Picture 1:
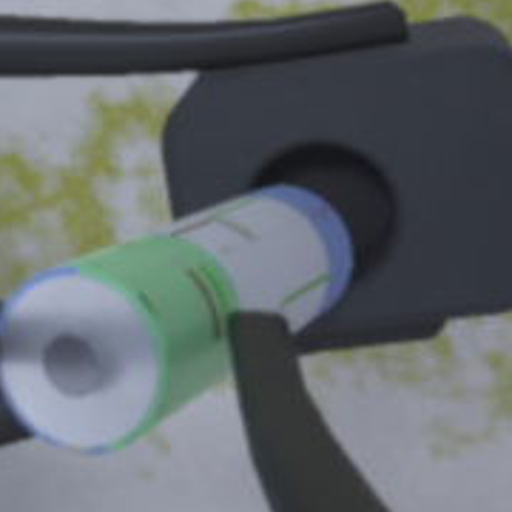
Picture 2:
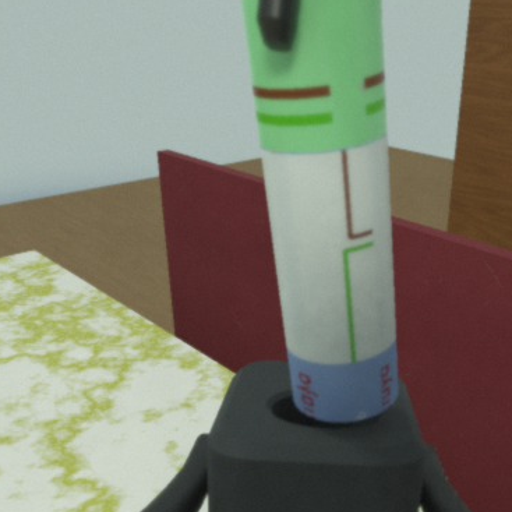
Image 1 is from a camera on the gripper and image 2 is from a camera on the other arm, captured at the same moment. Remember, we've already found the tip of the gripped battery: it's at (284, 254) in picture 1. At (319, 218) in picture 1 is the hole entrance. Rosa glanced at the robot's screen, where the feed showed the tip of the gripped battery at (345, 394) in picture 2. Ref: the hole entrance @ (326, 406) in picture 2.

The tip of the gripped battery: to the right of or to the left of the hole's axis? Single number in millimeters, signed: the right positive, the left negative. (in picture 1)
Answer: -4.3

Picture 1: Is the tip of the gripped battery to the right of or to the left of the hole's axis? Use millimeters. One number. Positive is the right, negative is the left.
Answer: -4.3

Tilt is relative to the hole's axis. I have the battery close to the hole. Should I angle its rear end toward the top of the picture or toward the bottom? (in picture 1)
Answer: Bottom

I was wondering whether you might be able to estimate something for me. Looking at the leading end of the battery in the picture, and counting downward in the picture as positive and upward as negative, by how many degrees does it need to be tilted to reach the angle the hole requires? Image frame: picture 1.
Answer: -5°

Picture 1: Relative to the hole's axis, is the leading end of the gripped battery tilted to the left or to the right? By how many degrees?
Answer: 14° right

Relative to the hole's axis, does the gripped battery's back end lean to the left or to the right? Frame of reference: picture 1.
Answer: Left

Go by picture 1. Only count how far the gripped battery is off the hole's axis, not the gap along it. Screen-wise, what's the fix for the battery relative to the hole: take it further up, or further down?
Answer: Take it further up on the screen.

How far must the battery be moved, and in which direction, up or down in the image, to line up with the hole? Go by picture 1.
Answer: 4.1 mm up

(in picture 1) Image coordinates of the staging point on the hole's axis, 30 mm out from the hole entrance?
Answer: (311, 281)

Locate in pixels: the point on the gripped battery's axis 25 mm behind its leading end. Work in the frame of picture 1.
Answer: (220, 287)

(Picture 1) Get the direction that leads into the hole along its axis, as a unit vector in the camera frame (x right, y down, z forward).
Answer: [0.22, -0.24, 0.95]

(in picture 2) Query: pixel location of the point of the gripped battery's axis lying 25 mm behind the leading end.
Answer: (333, 259)

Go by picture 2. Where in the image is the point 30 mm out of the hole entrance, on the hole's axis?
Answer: (334, 240)

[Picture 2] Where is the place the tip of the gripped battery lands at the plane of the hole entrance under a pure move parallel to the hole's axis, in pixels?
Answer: (344, 416)

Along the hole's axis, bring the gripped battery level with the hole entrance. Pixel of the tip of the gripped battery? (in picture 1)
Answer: (286, 246)

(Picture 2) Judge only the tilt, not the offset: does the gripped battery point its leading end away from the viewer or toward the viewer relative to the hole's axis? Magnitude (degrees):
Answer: 14° away

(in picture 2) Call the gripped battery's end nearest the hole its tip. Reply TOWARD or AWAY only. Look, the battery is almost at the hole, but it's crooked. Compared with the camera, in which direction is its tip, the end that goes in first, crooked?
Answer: AWAY
